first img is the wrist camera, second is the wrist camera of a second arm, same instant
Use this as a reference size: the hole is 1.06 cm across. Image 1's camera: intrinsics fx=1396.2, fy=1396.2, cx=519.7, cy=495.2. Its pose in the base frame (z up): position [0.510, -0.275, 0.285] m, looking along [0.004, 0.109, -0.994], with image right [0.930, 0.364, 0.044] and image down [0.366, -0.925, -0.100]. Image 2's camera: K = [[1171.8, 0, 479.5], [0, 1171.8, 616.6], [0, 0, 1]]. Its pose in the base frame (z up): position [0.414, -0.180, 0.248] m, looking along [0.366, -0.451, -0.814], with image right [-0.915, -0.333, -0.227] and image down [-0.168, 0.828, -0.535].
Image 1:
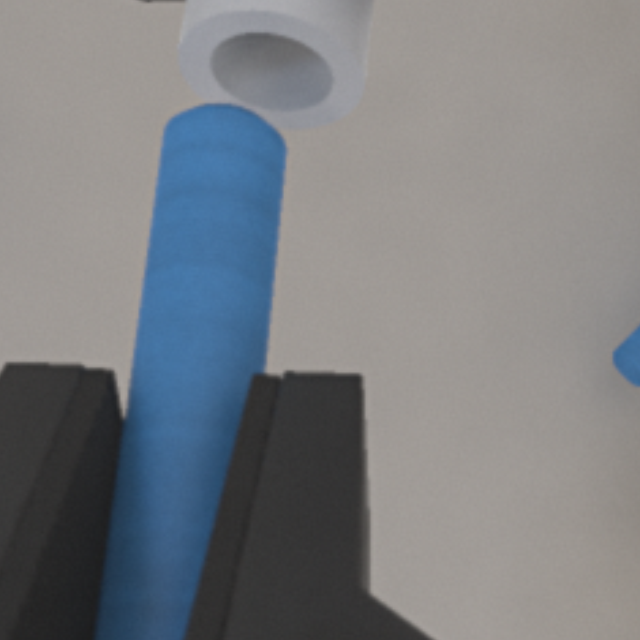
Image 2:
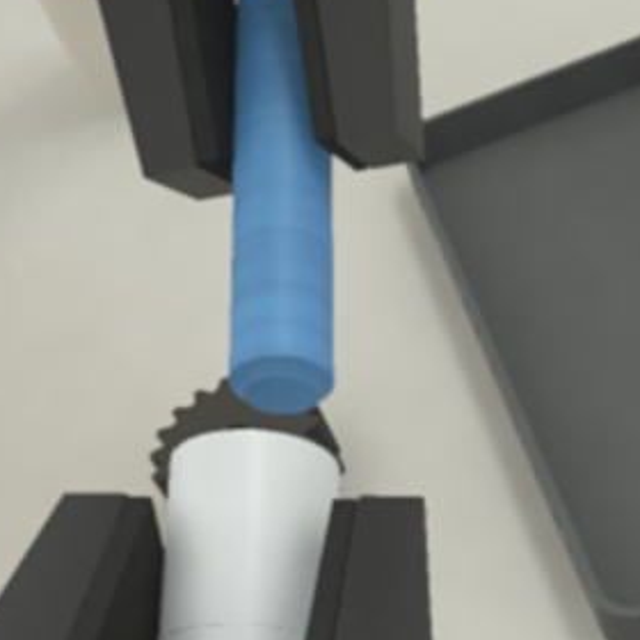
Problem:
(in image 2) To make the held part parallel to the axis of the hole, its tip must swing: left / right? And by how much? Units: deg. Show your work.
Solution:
Tip at [281, 395]
30 mm back along its center line: [283, 143]
If it were straight, that would be at [290, 140]
The difference has a component of 6.9 px left
At about 9.69 px/mm, that's 6.9 / 9.69 = 0.7 mm
Its back end leans asin(0.7 / 30) = 1° that way, so its tip points right
Answer: left, 1°
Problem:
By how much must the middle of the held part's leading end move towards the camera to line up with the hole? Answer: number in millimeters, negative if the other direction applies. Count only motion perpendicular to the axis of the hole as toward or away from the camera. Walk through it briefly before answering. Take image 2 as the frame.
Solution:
Image 2: tip at [281, 395], hole at [256, 468]
Image 1: tip at [227, 129], hole at [272, 73]
Let g be the gap along the axis, d the offset away from image 2's camera, and s the offset to the right in image 2
s ≈ 2.2 mm
In image 2 it looks 7.1 mm out along the axis: 0.91 g - 0.42 d = 7.1
In image 1 it looks 5.2 mm out along the axis: 0.8 g + 0.49 d + 0.34 s = 5.2
Solving: g = 6.8 mm, d = -2.1 mm
Answer: -2.1
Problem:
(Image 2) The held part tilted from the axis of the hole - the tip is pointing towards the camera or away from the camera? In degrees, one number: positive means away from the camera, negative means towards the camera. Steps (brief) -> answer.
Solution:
Tip at [281, 395]
30 mm back along its center line: [283, 143]
If it were straight, that would be at [290, 140]
The difference has a component of 3.0 px away from the camera
At about 6.53 px/mm, that's 3.0 / 6.53 = 0.5 mm
Its back end leans asin(0.5 / 30) = 1° that way, so its tip points towards the camera
Answer: -1
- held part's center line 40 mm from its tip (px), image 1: [174, 585]
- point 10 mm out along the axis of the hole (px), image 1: [258, 171]
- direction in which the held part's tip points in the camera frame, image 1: [0.02, -0.93, 0.35]
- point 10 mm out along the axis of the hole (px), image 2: [260, 376]
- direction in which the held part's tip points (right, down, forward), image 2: [0.05, 0.95, -0.32]
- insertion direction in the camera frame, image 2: [0.02, 0.95, -0.31]
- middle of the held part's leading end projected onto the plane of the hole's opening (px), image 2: [279, 460]
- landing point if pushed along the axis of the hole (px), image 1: [237, 62]
